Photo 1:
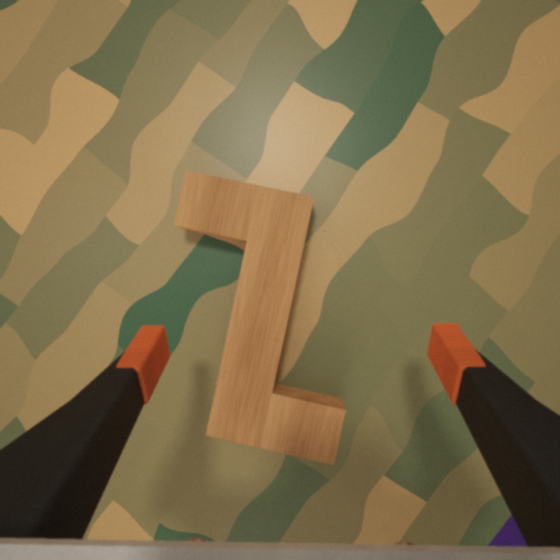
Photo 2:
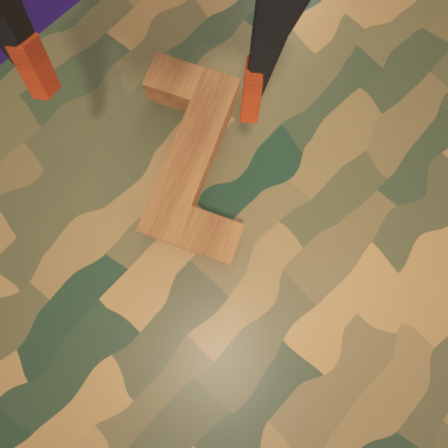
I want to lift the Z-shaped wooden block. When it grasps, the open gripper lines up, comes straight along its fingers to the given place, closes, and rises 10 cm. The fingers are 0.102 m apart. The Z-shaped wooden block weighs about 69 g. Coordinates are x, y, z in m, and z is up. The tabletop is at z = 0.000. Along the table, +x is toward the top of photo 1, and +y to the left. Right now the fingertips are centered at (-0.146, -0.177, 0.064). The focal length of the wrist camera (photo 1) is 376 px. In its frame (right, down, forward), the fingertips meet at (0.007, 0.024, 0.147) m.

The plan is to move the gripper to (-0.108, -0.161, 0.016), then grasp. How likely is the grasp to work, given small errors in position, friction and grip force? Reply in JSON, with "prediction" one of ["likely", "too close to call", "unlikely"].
{"prediction": "likely"}

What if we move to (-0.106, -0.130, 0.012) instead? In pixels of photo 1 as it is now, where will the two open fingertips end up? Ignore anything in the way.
(114, 249) and (303, 246)

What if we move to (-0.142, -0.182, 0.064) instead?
(180, 331) and (441, 329)
